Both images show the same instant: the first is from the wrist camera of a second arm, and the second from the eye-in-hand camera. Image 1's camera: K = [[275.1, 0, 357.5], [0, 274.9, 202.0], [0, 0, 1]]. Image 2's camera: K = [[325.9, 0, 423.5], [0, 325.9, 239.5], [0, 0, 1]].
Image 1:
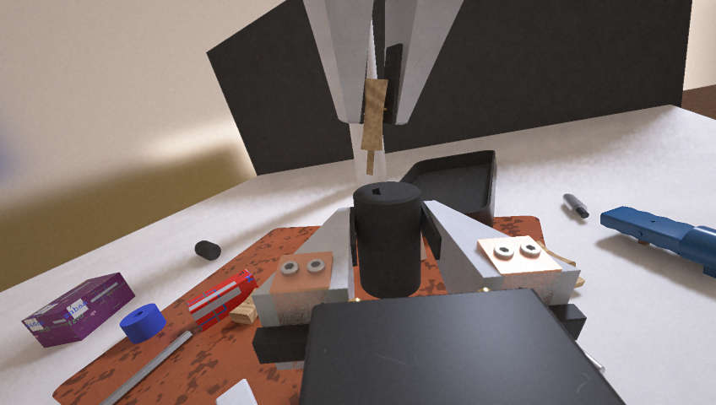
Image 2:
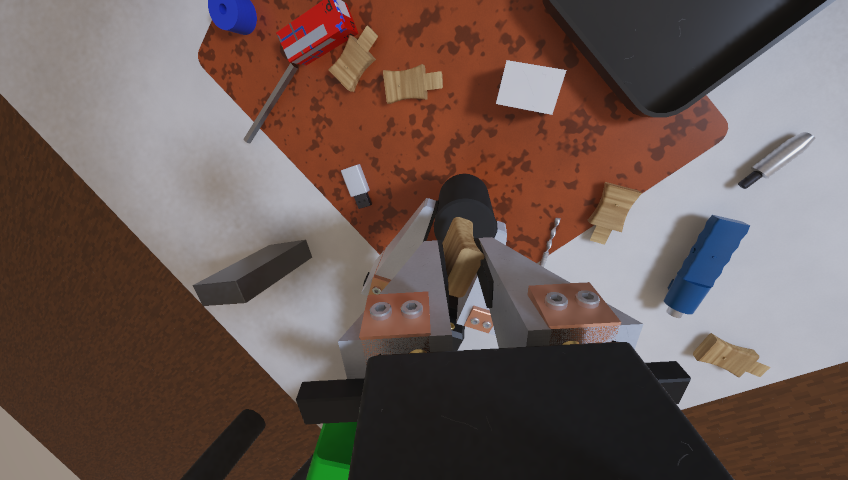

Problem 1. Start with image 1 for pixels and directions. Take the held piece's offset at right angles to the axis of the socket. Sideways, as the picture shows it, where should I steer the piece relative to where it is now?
Further right

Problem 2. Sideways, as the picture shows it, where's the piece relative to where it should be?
Too far left

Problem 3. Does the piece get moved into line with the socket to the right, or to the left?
right

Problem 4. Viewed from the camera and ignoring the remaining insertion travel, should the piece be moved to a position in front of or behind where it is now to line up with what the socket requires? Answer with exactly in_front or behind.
in_front

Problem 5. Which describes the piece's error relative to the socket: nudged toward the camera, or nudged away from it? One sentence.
It's nudged away from the camera.

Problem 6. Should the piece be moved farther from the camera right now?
No

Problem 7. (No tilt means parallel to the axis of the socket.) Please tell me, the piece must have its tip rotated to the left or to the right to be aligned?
To the right.
